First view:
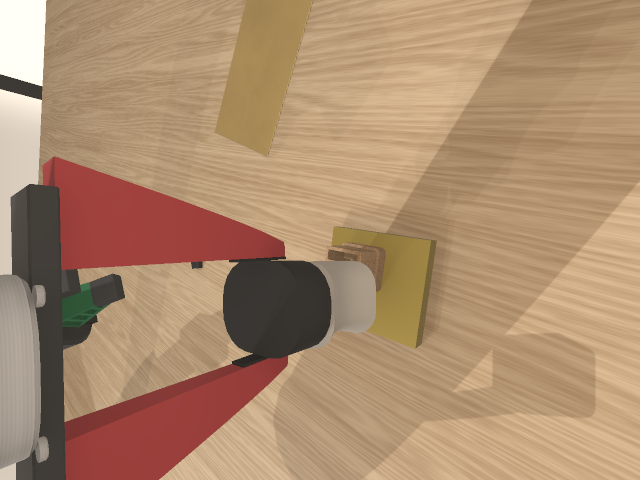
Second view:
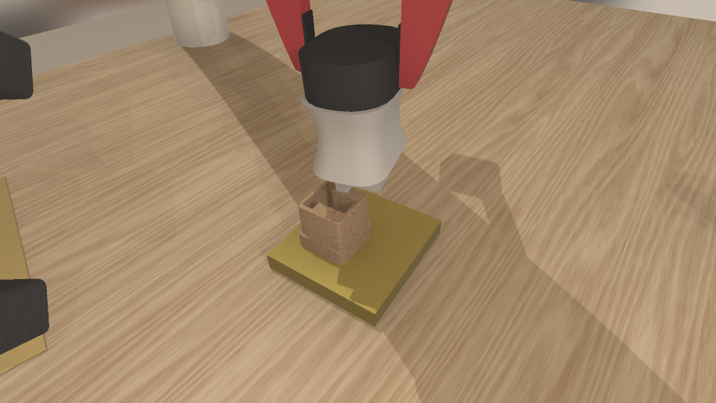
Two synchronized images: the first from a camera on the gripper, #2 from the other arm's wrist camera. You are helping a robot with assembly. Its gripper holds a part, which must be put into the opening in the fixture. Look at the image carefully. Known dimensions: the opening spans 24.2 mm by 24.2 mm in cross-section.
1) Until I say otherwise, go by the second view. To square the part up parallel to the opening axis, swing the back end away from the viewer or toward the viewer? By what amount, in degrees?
toward, 1°

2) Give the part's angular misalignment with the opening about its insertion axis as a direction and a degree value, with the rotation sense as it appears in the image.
anticlockwise 10 deg

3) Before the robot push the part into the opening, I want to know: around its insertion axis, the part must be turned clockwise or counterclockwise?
Clockwise

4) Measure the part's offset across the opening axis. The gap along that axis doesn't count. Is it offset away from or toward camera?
Away

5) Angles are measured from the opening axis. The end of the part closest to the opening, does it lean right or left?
It leans right.

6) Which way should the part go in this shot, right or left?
It should go left.

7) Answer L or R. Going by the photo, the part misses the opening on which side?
R
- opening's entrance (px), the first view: (340, 269)
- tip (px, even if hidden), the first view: (352, 292)
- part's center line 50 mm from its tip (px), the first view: (298, 300)
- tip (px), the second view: (364, 183)
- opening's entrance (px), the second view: (332, 199)
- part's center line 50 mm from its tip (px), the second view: (358, 99)
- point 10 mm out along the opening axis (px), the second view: (331, 185)
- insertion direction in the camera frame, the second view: [0.02, 0.76, 0.65]
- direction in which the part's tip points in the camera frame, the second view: [0.06, 0.77, 0.64]
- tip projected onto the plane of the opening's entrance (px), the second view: (364, 191)
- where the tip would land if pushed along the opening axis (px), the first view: (357, 290)

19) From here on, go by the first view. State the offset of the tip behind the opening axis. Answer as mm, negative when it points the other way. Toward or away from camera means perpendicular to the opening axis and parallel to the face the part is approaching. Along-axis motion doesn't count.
-10.1
